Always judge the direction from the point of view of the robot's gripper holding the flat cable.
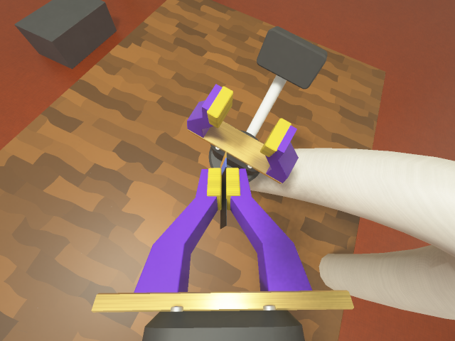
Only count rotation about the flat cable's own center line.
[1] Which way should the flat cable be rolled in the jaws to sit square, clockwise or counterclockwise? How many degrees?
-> 11° counterclockwise
